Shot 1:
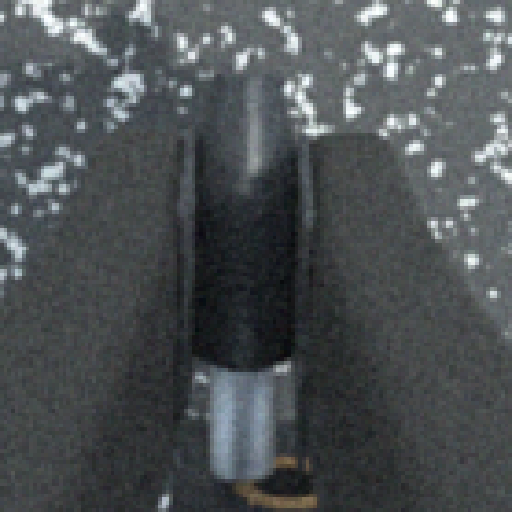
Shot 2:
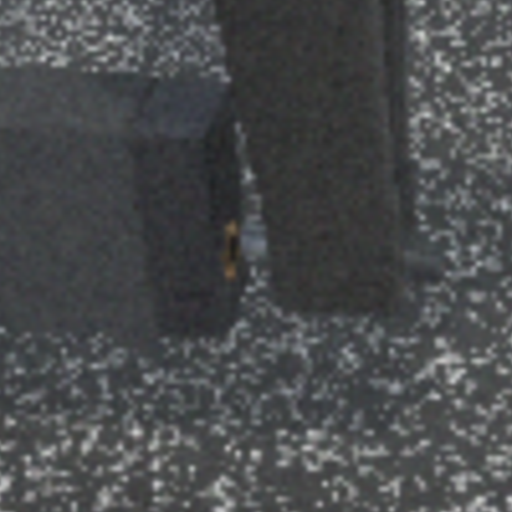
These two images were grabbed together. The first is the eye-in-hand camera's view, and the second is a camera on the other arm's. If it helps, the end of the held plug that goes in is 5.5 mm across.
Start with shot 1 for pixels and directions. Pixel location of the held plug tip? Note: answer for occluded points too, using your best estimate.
[241, 477]
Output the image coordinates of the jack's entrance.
[289, 482]
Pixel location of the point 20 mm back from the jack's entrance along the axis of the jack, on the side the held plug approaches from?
[295, 261]
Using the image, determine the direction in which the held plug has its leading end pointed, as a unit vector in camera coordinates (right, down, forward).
[-0.02, 0.99, 0.17]
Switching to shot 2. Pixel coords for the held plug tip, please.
[238, 238]
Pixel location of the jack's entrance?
[231, 251]
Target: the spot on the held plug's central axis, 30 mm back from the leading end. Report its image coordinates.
[411, 262]
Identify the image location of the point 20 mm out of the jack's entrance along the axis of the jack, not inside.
[347, 258]
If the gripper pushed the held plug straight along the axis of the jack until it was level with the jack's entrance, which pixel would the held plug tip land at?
[236, 237]
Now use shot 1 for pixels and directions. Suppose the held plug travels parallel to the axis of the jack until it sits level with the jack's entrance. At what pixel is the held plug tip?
[241, 481]
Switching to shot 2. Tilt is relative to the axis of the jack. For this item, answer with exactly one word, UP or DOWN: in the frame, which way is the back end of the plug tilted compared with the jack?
DOWN
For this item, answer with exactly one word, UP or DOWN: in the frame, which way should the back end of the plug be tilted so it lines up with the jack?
UP
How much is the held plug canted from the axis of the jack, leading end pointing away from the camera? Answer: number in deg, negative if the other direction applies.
-3
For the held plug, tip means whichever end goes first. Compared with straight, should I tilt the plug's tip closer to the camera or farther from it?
Farther from the camera.
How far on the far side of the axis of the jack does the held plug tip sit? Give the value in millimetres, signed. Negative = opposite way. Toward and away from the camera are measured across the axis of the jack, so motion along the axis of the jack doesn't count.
3.4
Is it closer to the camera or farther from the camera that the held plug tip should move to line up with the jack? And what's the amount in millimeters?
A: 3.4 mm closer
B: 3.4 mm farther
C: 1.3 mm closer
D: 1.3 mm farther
A
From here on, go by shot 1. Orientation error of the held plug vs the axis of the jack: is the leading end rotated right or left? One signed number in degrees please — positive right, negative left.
0
